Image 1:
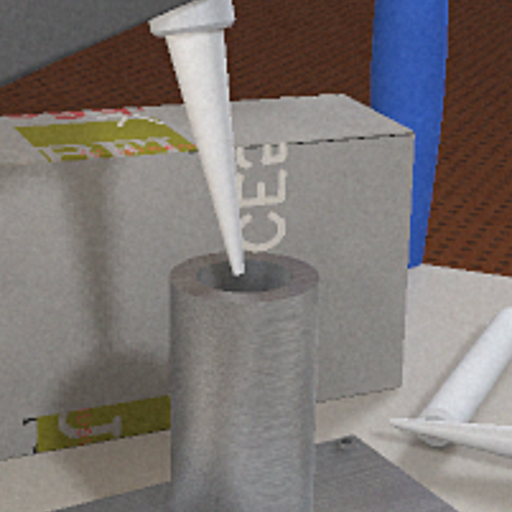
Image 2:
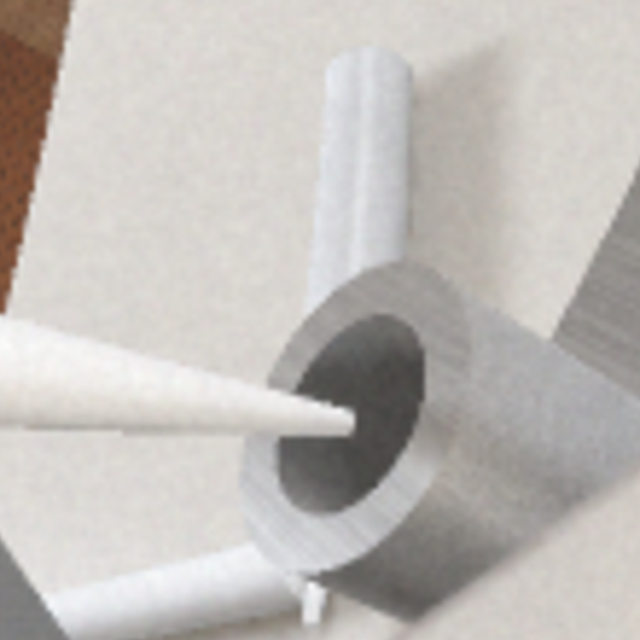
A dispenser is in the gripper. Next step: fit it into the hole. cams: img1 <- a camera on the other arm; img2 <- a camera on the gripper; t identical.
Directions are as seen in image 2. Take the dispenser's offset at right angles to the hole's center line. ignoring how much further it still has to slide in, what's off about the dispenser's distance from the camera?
it's too close
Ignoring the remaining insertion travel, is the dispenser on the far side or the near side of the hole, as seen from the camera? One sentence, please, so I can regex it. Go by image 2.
It is on the near side.
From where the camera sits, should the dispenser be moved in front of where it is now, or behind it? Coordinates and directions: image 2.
behind
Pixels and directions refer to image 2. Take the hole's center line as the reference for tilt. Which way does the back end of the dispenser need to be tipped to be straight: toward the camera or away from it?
The back end needs to be tipped away from the camera.
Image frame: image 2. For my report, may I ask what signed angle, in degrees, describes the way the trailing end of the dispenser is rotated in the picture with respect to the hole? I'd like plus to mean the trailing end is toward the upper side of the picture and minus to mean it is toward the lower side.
-15°
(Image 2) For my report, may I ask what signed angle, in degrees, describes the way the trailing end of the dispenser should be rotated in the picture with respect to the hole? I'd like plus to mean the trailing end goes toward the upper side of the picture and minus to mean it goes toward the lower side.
+15°
